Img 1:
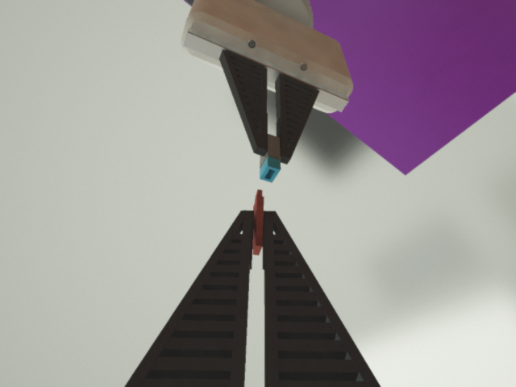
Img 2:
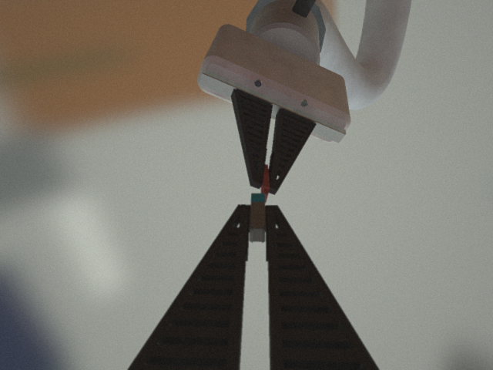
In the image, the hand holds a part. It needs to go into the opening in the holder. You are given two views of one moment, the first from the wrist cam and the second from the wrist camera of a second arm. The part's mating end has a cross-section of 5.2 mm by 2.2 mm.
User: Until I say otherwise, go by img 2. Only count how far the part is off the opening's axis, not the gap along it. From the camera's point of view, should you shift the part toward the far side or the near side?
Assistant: The near side
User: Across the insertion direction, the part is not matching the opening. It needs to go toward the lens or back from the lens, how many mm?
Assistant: Toward the lens, 4.5 mm.
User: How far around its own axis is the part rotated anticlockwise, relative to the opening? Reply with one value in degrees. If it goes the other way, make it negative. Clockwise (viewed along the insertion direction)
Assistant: +11
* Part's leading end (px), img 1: (258, 193)
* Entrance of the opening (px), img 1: (270, 174)
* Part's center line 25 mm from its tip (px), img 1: (257, 240)
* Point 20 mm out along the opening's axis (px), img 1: (270, 208)
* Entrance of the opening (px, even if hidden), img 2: (258, 201)
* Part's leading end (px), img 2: (265, 198)
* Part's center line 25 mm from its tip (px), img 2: (264, 173)
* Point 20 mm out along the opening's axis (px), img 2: (258, 179)
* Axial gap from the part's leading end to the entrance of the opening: 9.0 mm
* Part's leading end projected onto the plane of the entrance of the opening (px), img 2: (265, 209)
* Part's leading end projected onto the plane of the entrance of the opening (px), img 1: (259, 178)
